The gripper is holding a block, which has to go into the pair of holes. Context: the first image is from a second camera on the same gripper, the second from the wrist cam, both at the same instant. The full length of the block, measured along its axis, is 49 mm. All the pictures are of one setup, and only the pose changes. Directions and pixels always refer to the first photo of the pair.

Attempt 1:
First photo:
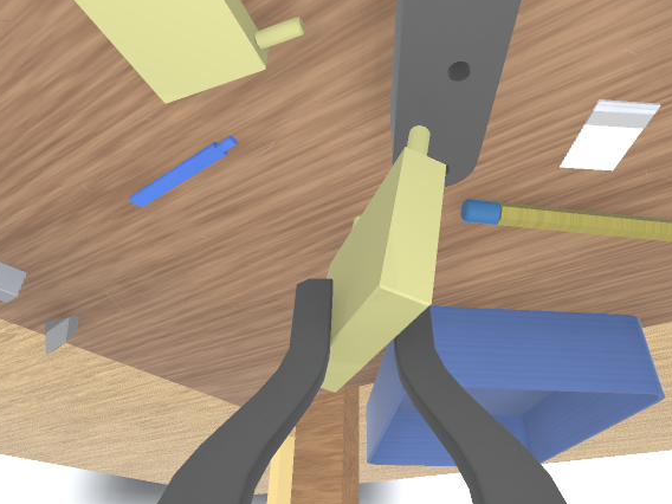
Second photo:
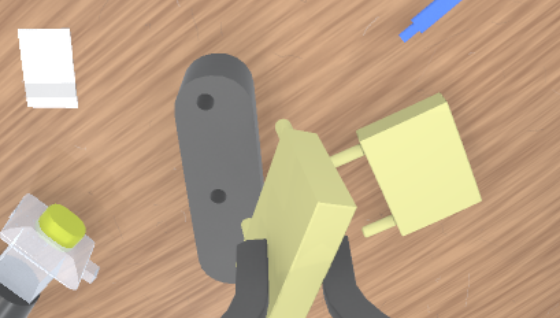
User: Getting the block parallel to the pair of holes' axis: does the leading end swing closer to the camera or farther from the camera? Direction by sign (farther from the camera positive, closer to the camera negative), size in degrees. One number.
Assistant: -6
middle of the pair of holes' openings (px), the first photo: (448, 125)
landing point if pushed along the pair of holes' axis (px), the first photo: (386, 126)

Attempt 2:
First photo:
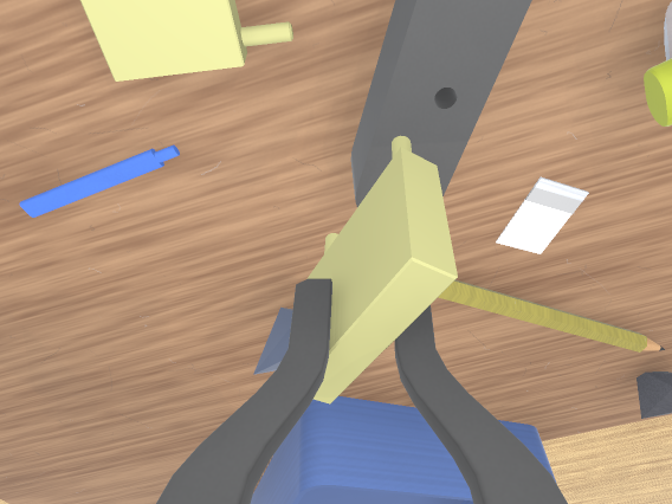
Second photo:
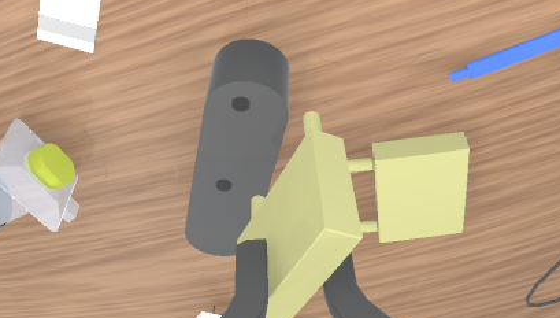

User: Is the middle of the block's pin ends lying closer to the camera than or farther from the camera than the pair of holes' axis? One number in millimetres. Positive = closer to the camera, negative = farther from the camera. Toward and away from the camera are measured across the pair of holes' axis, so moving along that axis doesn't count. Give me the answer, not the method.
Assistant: 0

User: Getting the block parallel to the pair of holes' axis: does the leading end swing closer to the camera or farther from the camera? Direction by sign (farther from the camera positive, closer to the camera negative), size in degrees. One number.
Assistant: 1
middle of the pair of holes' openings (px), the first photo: (422, 157)
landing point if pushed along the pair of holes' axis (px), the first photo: (361, 171)

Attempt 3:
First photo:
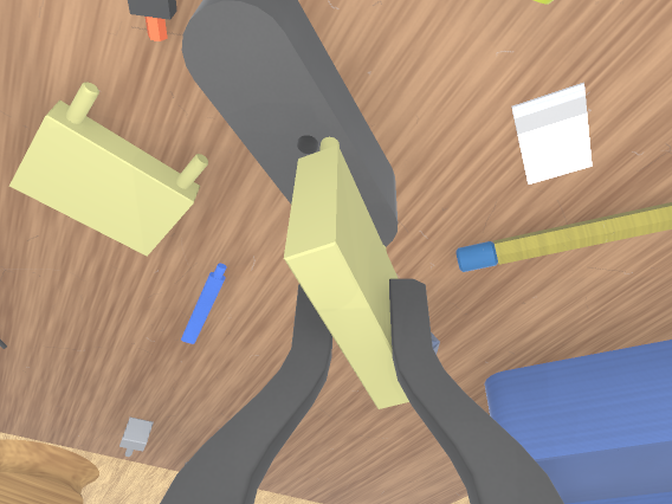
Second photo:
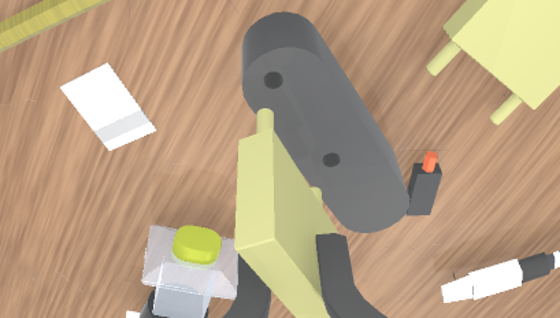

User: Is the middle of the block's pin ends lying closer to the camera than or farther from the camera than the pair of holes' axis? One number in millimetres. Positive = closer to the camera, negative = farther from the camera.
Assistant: 5

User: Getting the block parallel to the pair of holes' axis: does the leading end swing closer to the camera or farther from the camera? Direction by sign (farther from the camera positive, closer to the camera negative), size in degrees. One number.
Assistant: -6
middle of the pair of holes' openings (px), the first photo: (339, 192)
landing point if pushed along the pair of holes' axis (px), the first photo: (356, 179)

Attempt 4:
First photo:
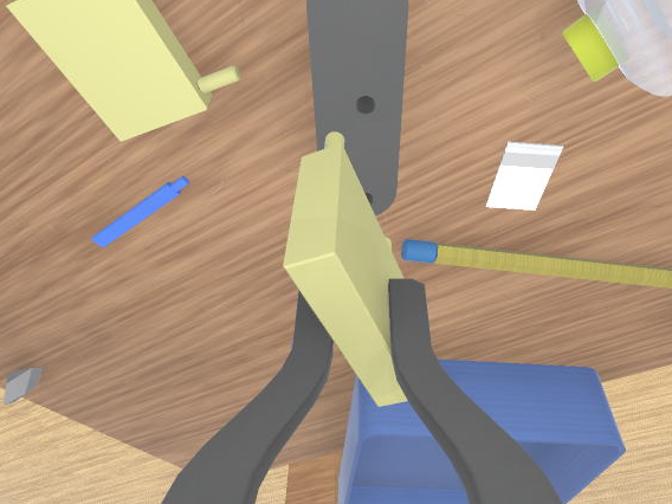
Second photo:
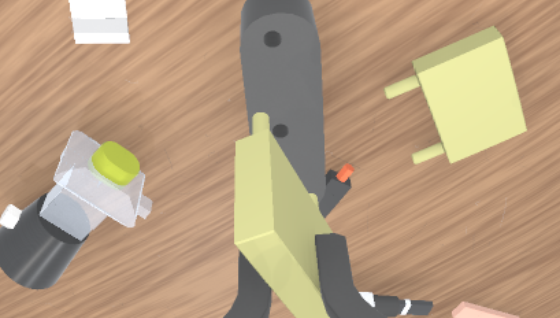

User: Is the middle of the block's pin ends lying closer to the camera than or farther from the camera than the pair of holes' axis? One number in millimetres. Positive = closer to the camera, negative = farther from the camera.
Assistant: 8

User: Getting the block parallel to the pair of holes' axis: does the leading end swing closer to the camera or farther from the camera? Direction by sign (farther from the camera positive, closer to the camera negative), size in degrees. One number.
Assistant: -3
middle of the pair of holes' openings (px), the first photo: (365, 155)
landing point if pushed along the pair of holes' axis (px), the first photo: (361, 134)

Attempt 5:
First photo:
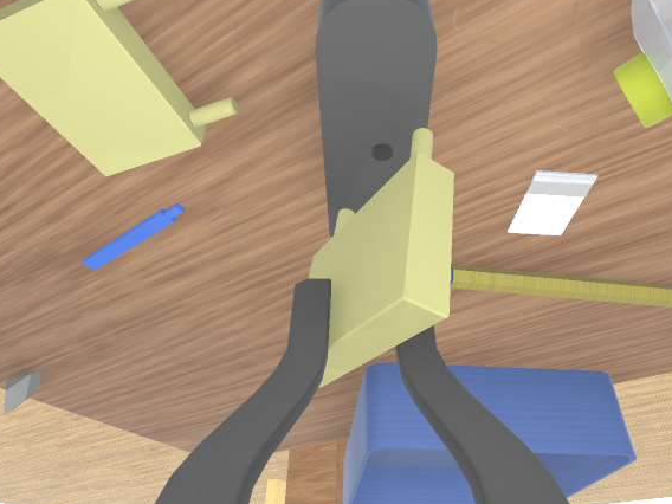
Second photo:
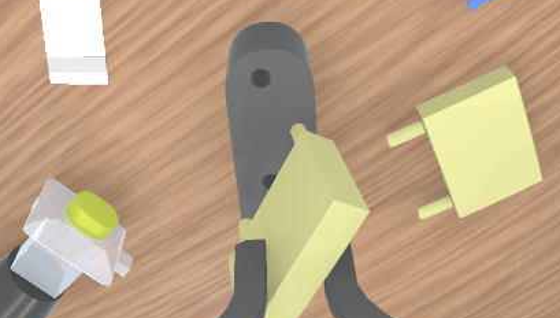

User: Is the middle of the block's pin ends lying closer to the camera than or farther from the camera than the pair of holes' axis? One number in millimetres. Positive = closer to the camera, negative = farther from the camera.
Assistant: 14

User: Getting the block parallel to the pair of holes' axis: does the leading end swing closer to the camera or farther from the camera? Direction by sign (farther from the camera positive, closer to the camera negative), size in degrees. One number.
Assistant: 1
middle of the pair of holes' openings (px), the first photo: (380, 200)
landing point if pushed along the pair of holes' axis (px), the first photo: (380, 165)
